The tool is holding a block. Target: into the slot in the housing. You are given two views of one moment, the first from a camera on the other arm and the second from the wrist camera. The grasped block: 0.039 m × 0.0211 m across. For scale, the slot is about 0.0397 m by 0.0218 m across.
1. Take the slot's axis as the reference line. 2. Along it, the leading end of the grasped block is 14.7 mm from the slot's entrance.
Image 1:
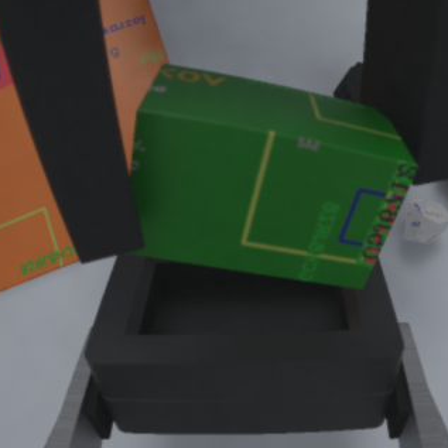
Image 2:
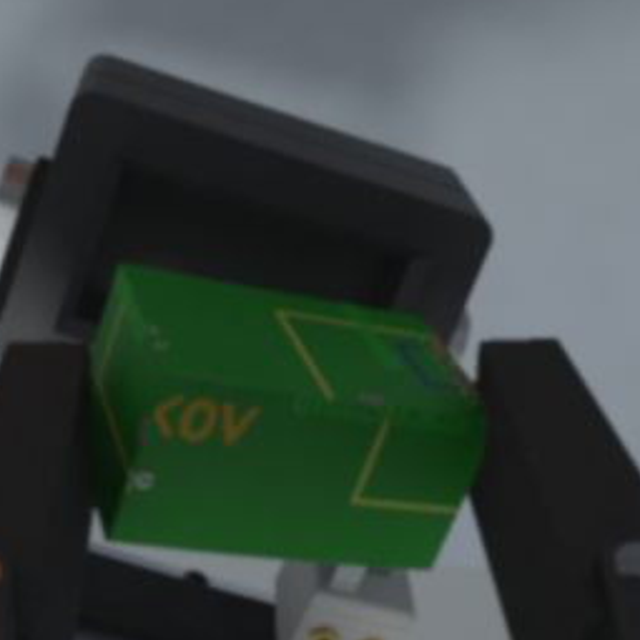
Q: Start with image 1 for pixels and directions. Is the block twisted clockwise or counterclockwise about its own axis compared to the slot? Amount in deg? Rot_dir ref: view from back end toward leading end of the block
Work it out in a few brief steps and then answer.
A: Across its leading end, its midline runs from (136, 216) to (351, 251)
Matched to the slot, that would run from (136, 214) to (351, 253)
So it's rolled about 1° counterclockwise
So: Counterclockwise, 1°

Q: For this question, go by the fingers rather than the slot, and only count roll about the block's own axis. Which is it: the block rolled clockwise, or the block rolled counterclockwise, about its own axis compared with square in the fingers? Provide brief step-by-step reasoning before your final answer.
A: Across its leading end, its midline runs from (136, 216) to (351, 251)
Square in the fingers, that would run from (135, 238) to (341, 231)
So it's rolled about 18° clockwise
So: Clockwise

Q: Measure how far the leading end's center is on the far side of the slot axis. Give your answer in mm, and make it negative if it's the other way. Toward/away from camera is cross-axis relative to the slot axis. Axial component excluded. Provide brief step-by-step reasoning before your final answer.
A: Image 1: leading end at (246, 233), slot at (243, 286)
Image 2: leading end at (248, 368), slot at (242, 295)
Let g be the gap along the axis, d the offset away from image 1's camera, and s the offset to the right in image 1
s ≈ 1.2 mm
In image 1 it looks 9.1 mm out along the axis: 0.76 g + 0.65 d - 0.01 s = 9.1
In image 2 it looks 8.7 mm out along the axis: 0.38 g - 0.87 d + 0.32 s = 8.7
Solving: g = 14.7 mm, d = -3.1 mm
So: -3.1

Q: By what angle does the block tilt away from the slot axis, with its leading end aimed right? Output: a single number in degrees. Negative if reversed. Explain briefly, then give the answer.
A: Leading end at (246, 233)
20 mm back along its center line: (273, 130)
If it were straight, that would be at (240, 126)
The difference has a component of 32.6 px right
At about 6.55 px/mm, that's 32.6 / 6.55 = 5.0 mm
Its back end leans asin(5.0 / 20) = 14° that way, so its leading end points left
So: -14

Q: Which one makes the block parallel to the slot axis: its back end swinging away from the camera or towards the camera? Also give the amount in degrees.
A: Away, 2°

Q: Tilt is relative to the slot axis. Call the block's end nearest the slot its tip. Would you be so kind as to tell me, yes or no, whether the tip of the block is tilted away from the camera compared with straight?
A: Yes

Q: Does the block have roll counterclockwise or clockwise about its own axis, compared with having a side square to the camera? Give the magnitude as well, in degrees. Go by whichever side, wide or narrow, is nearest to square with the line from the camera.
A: Counterclockwise, 8°
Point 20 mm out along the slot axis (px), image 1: (237, 199)
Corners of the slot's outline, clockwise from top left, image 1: (154, 255), (336, 250), (350, 322), (136, 327)
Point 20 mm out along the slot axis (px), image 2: (247, 361)
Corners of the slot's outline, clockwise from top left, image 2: (121, 172), (413, 265), (353, 408), (71, 323)
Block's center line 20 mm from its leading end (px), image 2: (298, 460)
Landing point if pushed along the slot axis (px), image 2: (244, 319)
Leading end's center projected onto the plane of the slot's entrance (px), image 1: (250, 296)

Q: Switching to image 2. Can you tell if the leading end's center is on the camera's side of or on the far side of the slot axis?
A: Far side

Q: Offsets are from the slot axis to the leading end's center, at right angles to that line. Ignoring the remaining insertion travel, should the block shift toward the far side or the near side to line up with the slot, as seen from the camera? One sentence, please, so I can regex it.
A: It should shift toward the near side.
